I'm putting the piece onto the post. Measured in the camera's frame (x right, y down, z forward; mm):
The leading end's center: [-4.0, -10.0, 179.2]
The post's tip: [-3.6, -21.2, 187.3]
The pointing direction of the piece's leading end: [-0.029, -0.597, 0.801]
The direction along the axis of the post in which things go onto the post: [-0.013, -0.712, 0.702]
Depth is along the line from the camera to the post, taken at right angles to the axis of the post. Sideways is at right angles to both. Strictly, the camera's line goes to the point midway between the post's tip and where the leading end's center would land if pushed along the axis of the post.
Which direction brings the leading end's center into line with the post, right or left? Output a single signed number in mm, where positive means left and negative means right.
-1
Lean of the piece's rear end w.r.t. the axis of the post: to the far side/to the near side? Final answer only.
near side
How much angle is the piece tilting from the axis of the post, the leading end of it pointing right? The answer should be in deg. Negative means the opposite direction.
-1
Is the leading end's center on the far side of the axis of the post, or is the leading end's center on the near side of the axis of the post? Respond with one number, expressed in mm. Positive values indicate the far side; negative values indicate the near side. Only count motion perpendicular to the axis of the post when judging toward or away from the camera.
+2
